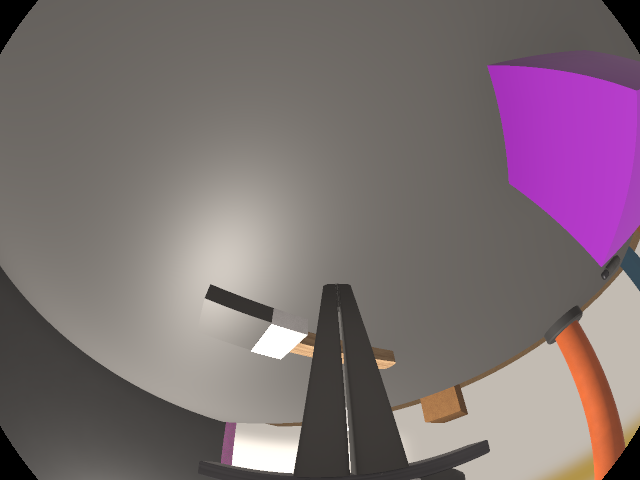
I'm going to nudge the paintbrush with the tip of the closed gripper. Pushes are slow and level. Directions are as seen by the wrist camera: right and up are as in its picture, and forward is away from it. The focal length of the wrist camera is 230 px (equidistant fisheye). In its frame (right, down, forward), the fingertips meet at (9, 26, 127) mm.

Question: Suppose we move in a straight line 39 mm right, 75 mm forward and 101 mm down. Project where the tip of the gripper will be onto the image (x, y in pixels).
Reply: (368, 367)

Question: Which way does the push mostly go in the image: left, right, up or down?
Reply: down

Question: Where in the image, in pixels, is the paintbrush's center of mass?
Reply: (290, 340)

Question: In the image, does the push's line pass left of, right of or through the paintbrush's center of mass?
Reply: Right of it

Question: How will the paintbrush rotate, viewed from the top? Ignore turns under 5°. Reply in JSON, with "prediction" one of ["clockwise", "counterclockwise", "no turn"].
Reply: {"prediction": "clockwise"}
